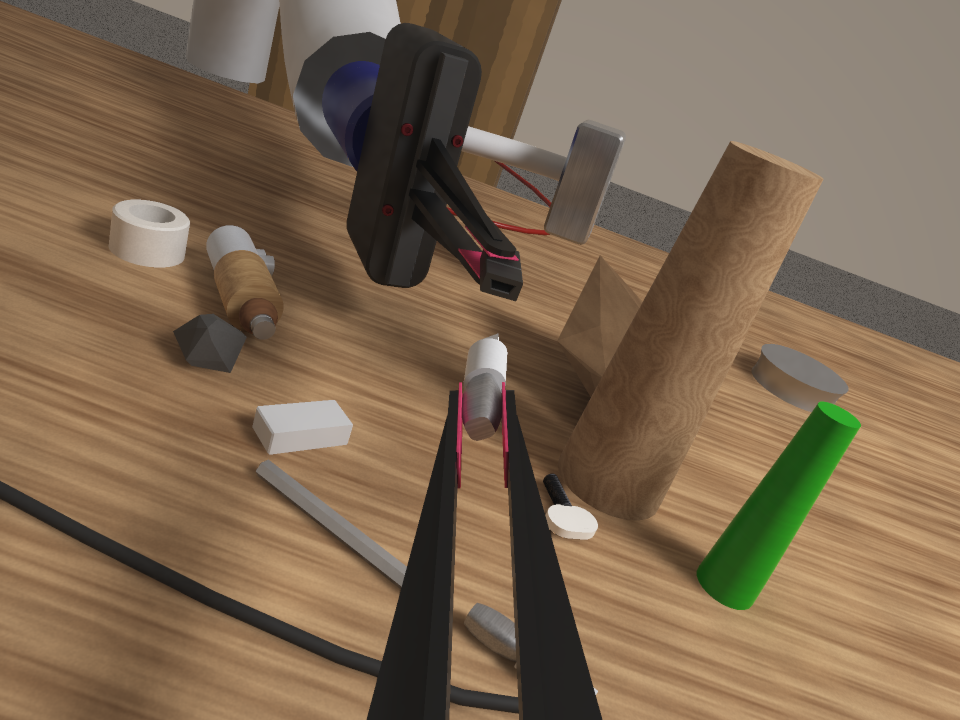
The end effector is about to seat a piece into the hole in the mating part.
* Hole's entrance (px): (501, 287)
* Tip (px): (489, 339)
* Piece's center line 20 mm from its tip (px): (484, 380)
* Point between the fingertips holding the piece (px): (482, 399)
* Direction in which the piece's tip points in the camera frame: [0.06, -0.52, 0.85]

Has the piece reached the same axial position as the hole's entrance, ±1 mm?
No
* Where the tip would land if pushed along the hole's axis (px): (487, 288)

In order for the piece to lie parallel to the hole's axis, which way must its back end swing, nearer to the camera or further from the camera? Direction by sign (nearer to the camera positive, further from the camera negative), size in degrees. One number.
-1

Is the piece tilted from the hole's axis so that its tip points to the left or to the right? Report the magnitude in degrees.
4° right

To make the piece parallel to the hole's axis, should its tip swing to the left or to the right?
Left

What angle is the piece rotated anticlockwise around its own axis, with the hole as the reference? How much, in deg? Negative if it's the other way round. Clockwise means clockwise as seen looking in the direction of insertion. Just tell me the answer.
+42

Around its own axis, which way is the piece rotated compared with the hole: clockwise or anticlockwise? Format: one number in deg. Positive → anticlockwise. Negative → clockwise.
+42
